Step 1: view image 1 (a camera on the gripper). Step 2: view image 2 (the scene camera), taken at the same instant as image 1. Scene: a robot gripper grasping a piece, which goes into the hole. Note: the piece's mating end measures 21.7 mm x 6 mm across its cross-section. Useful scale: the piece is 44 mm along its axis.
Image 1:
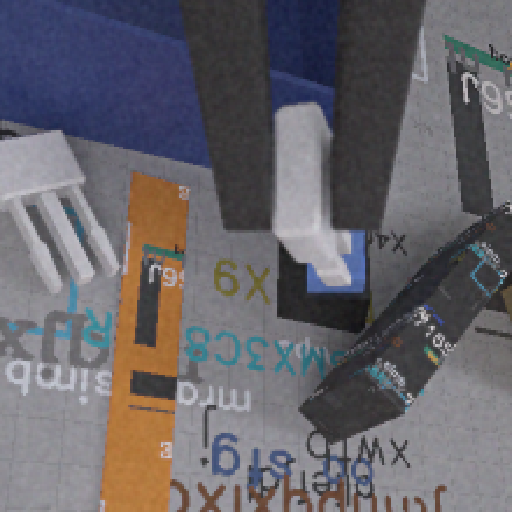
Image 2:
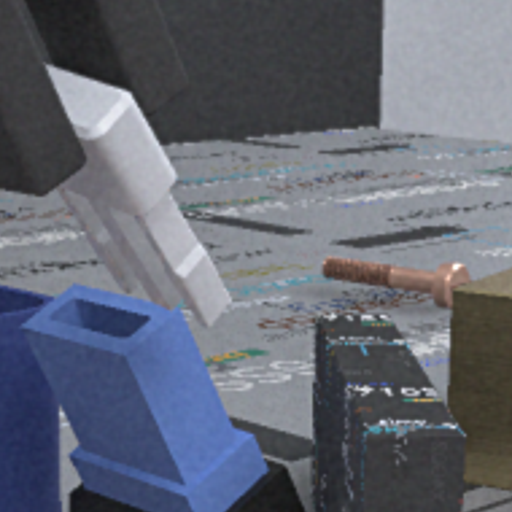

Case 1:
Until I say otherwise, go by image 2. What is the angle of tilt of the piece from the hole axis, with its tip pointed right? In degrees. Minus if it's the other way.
+6

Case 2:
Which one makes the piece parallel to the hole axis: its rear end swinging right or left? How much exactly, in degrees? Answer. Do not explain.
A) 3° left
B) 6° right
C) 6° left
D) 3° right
B

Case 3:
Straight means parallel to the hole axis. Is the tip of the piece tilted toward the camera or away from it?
away

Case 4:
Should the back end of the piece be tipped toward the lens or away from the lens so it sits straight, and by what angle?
Away from the lens, 15°

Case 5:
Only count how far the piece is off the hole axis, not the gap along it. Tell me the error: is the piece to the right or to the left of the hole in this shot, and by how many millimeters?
To the right, 12.8 millimeters

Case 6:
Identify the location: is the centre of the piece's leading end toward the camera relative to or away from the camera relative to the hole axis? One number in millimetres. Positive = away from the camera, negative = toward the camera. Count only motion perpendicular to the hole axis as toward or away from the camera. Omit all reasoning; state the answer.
-23.9

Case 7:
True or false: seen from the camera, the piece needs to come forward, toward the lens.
False

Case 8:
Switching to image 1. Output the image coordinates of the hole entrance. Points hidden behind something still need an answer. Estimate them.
(340, 176)

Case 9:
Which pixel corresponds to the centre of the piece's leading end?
(339, 246)

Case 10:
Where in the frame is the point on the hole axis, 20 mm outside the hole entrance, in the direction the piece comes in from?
(344, 127)

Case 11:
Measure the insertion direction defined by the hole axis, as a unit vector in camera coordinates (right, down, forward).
[0.00, 0.34, 0.94]

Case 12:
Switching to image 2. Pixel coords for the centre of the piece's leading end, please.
(175, 294)

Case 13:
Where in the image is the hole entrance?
(98, 317)

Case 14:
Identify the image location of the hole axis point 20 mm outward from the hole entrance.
(51, 218)

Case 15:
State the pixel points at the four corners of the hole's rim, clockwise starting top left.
(45, 318), (72, 297), (153, 317), (126, 339)

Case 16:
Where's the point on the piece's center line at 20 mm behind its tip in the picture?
(122, 209)

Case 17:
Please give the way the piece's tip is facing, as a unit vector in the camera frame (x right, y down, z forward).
[0.34, 0.58, 0.74]

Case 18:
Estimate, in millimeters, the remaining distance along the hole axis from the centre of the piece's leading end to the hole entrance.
10.5 mm

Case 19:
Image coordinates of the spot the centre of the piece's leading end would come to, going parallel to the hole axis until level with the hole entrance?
(199, 349)

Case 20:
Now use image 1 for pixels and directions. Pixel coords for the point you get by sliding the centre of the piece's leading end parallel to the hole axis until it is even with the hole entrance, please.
(337, 267)
